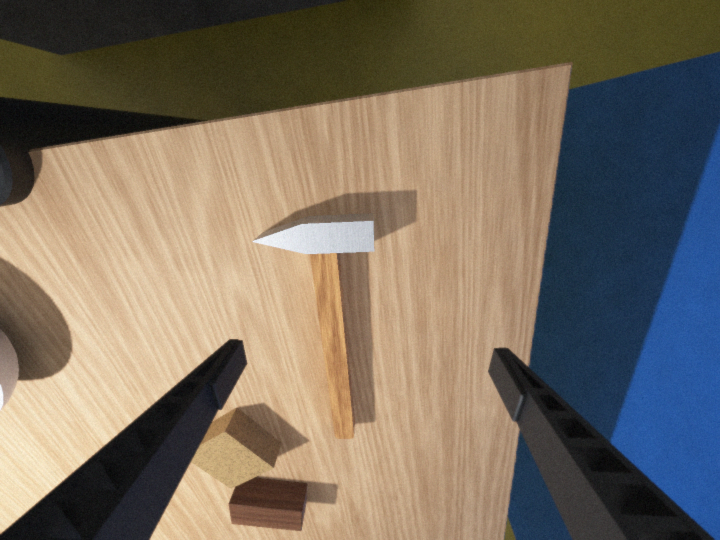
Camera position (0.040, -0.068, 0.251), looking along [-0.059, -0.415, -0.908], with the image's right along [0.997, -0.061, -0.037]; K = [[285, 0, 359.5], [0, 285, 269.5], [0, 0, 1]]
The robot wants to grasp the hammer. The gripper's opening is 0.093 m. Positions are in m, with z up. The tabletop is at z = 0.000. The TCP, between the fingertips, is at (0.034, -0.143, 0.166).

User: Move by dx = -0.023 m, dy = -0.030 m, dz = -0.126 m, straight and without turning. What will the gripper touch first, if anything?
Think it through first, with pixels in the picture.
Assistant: Path of the gripper's tip: (366, 355) to (342, 279)
Height above the table: 0.166 m to 0.040 m
Nothing is in the way.
Answer: Nothing

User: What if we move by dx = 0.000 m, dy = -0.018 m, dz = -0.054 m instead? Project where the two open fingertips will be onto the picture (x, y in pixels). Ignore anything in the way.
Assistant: (289, 312) and (450, 317)

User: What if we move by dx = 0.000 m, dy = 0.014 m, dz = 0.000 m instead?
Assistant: (236, 321) and (495, 328)

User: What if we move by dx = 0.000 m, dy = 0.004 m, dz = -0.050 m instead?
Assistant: (281, 283) and (455, 287)

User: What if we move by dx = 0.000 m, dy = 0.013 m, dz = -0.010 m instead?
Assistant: (248, 310) and (485, 316)

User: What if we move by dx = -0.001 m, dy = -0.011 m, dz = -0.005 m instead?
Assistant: (254, 364) and (481, 372)

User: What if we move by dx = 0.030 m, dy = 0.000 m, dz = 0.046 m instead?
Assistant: (292, 483) and (708, 502)

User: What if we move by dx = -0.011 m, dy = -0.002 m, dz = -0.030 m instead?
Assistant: (248, 313) and (441, 319)

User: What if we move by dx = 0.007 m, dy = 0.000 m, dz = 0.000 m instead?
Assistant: (263, 351) and (509, 359)
